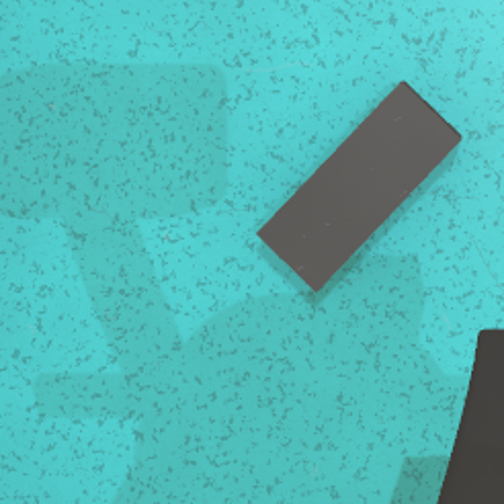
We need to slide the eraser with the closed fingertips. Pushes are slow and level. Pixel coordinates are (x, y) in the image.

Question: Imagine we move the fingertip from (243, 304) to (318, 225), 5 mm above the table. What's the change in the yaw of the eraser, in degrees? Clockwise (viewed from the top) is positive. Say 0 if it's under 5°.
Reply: 0
